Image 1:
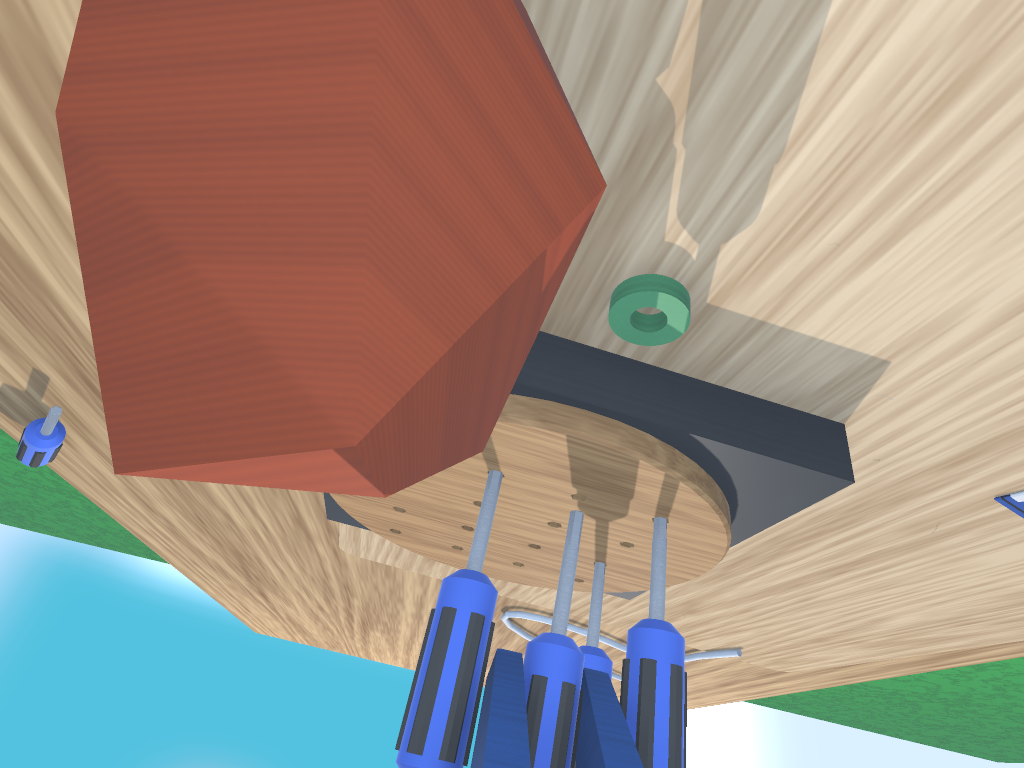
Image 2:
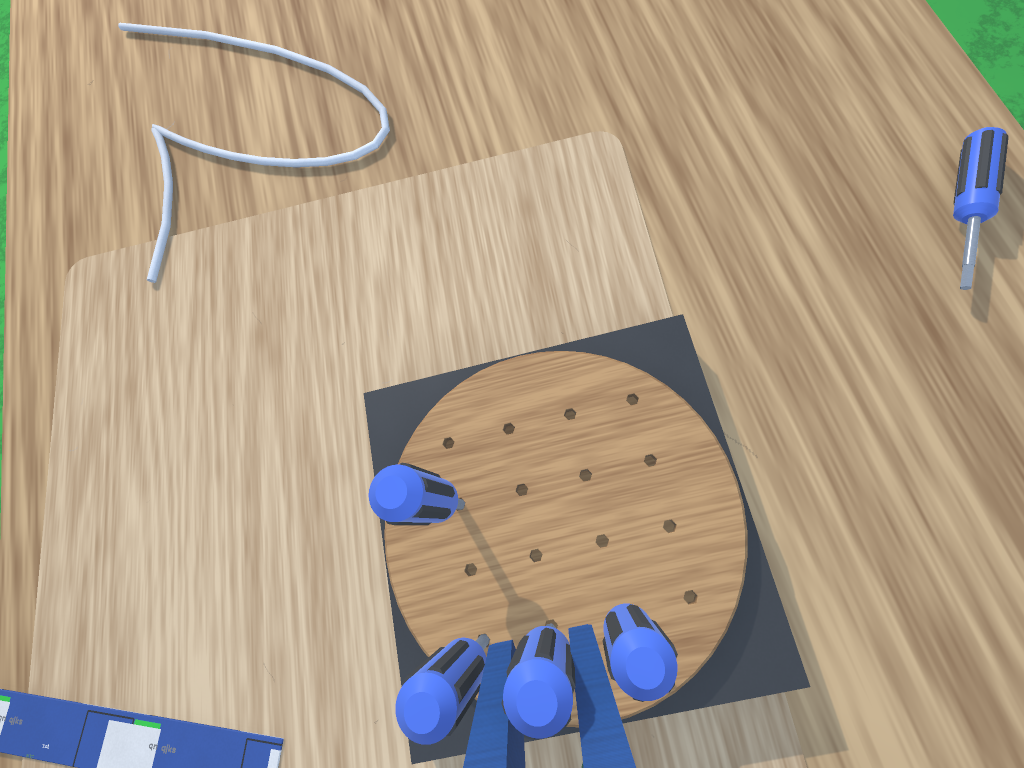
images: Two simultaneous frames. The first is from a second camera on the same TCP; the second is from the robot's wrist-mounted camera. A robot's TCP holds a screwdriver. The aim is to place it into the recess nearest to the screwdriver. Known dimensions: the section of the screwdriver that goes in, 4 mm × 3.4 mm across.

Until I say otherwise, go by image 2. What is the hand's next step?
It's lined up and straight, so push it straight in.
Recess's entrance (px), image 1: (579, 497)
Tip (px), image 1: (577, 512)
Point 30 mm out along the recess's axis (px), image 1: (564, 608)
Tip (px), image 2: (550, 629)
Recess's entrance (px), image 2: (551, 626)
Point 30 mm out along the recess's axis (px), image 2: (545, 646)
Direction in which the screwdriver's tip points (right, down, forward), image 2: [0.11, 0.27, 0.96]
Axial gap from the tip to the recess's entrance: 4.5 mm
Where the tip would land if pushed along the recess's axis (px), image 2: (551, 626)
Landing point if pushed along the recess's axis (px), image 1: (579, 497)
